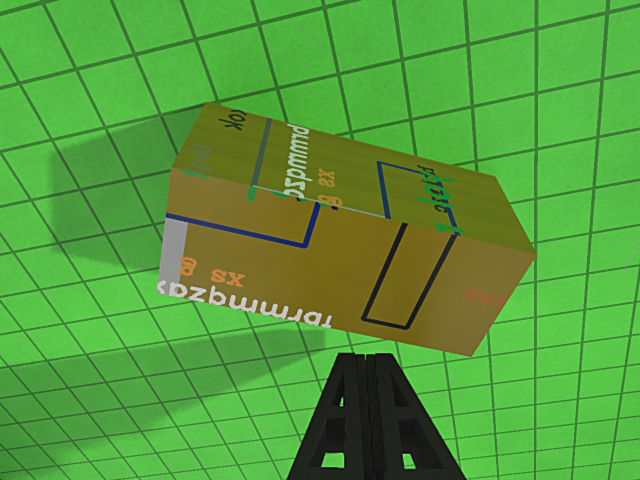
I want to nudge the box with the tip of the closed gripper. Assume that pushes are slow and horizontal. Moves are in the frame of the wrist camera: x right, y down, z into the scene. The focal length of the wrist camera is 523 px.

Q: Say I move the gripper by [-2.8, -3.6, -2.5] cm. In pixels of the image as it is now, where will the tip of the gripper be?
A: [232, 212]

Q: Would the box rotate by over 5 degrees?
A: Yes.
